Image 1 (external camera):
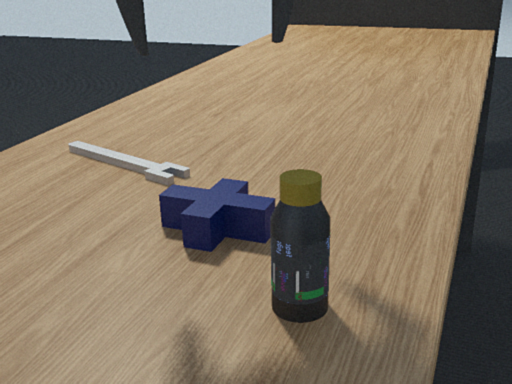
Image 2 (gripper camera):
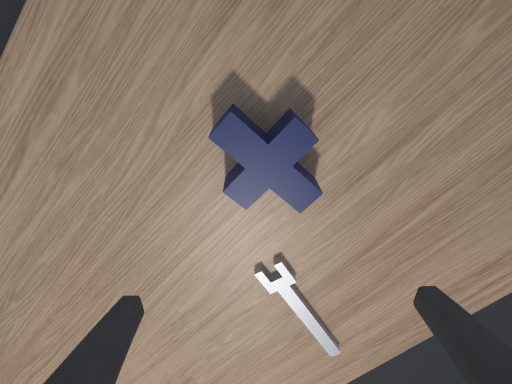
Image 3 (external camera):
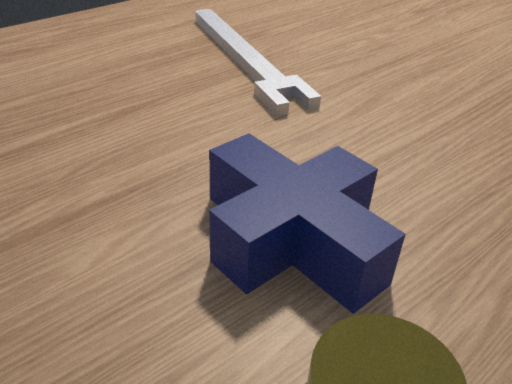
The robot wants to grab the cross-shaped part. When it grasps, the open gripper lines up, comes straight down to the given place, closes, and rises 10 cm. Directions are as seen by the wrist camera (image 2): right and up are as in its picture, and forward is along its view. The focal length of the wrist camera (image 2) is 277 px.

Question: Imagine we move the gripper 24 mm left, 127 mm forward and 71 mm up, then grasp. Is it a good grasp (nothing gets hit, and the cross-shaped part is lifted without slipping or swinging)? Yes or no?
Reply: Yes
